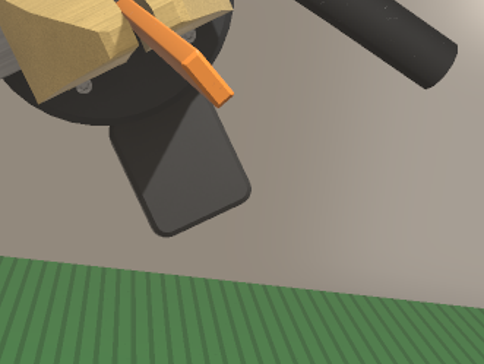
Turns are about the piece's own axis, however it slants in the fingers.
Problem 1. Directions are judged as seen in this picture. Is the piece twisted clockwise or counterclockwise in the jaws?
Counterclockwise
